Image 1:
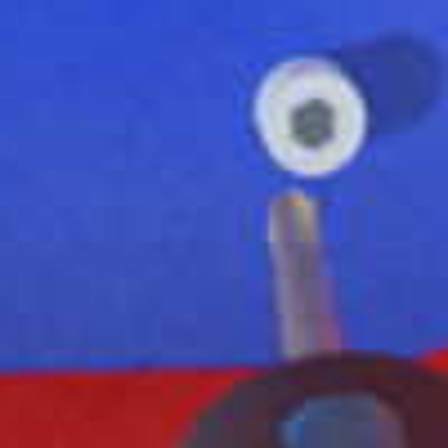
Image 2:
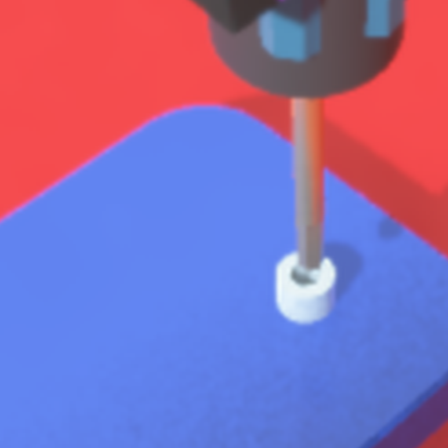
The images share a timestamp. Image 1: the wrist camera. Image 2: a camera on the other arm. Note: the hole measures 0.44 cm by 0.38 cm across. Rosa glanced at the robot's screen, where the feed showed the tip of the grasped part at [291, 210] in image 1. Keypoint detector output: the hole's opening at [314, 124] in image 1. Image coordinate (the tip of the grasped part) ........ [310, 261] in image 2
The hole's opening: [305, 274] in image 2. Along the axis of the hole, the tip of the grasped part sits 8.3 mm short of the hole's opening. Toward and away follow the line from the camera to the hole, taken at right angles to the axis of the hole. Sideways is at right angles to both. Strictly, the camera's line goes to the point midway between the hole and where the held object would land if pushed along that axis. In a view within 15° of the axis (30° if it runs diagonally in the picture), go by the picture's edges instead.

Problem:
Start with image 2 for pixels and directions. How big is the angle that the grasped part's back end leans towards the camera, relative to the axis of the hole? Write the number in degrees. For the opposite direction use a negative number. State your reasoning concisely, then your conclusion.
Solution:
If it were straight, the grasped part would be seen about 40° from end-on
It's seen about 34° from end-on
Its back end leans 40 - 34 = 6° closer to the camera, so its tip points farther from the camera
Answer: 6

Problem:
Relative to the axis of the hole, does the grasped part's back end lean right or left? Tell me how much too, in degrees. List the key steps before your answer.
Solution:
Tip at [310, 261]
30 mm back along its center line: [308, 105]
If it were straight, that would be at [305, 83]
The difference has a component of 2.3 px right
At about 9.36 px/mm, that's 2.3 / 9.36 = 0.2 mm
Its back end leans asin(0.2 / 30) = 0° that way
Answer: 0 deg

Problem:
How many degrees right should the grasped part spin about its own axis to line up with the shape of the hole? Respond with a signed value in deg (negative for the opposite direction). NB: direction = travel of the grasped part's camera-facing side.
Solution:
1

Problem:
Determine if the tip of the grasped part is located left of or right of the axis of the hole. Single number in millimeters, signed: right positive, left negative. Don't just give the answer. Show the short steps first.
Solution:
Tip at [310, 261], hole at [305, 274]
Gap along the axis ≈ 8.3 mm
Pushed straight in, it lands at [312, 303]
Its miss has a component of 6.0 px right
Scale that way ≈ 7.89 px/mm
Offset = 6.0 / 7.89 = 0.8 mm
Answer: 0.8

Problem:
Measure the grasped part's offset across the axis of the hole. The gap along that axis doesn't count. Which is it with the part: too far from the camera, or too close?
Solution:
Too close to the camera, 4.7 mm.
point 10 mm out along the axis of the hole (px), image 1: [334, 162]
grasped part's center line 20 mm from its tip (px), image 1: [310, 331]
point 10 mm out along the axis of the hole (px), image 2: [303, 223]
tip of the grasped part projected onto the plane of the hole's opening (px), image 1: [277, 177]
